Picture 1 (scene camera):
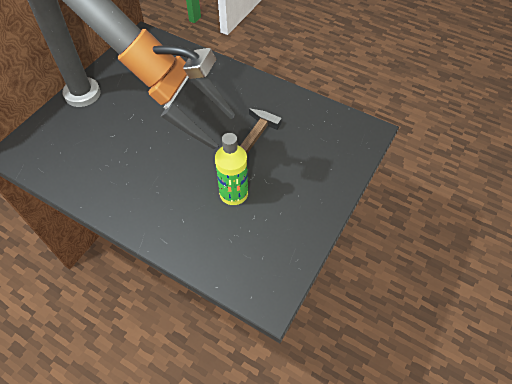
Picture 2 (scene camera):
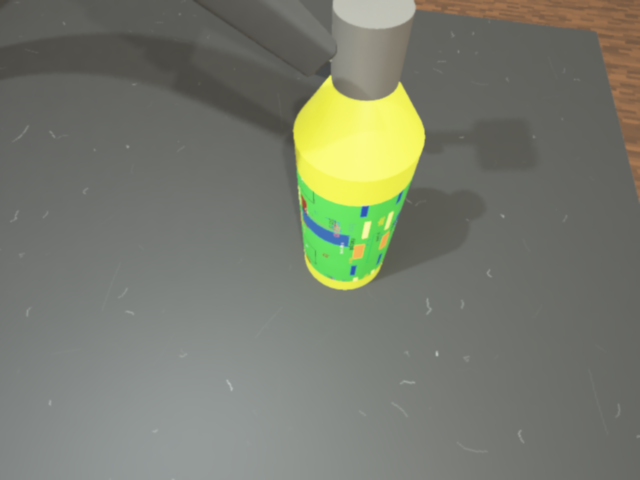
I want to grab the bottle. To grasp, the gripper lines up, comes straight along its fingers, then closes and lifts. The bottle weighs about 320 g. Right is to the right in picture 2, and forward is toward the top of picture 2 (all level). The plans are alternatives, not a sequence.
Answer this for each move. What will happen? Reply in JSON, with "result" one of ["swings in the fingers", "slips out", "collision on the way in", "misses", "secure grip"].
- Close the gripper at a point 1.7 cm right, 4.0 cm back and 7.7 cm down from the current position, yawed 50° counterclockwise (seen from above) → {"result": "collision on the way in"}
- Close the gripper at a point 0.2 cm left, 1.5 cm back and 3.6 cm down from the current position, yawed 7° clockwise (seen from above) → {"result": "slips out"}
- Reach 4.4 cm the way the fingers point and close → {"result": "secure grip"}
